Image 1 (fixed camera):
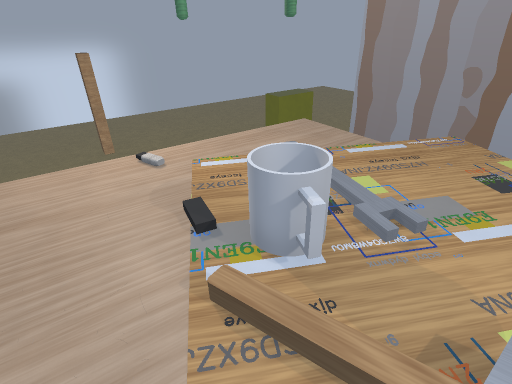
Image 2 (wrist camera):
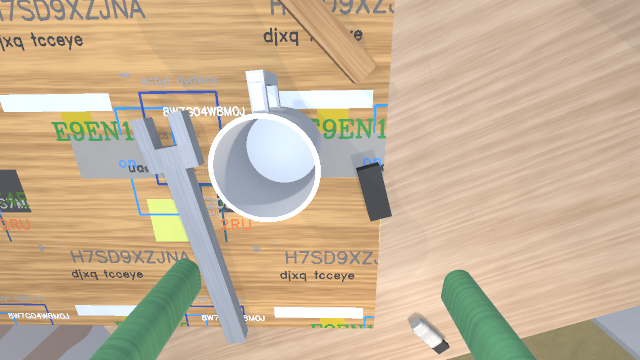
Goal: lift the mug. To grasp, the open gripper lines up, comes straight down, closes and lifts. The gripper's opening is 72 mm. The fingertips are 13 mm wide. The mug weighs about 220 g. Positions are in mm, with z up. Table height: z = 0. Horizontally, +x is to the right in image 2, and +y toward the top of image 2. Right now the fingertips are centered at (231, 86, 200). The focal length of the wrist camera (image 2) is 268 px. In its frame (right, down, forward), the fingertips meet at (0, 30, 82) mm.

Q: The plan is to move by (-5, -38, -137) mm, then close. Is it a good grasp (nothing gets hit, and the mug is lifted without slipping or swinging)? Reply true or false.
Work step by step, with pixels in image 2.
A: Open fingertips: (275, 206) and (362, 209)
Their height above the table: 63 mm
Way in: a finger hits the mug at (262, 216).
Answer: false

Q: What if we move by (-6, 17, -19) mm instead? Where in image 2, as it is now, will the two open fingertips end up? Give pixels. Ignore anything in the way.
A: (203, 198) and (407, 205)

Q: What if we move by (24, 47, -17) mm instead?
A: (282, 113) and (518, 120)

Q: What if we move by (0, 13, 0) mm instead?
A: (197, 237) and (446, 246)

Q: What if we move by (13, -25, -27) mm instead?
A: (269, 283) and (437, 290)

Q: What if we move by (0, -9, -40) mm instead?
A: (244, 234) and (401, 240)

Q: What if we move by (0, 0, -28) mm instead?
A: (234, 229) and (412, 236)

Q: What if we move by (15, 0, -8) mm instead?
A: (258, 259) and (476, 267)

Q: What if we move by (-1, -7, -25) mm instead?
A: (231, 248) and (411, 254)
